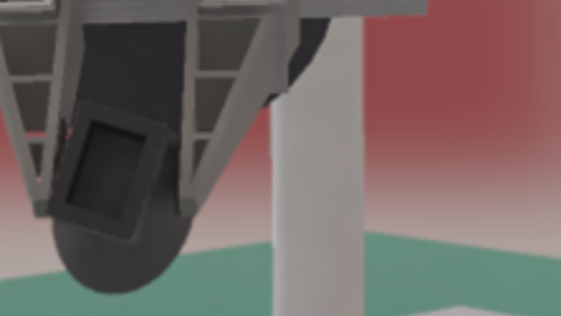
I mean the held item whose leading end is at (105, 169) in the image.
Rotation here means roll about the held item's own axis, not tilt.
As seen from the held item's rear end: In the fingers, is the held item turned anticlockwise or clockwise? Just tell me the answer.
Anticlockwise
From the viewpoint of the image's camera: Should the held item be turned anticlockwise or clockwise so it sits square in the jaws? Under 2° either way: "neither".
Anticlockwise
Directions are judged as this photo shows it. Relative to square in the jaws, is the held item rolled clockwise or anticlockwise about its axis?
Clockwise
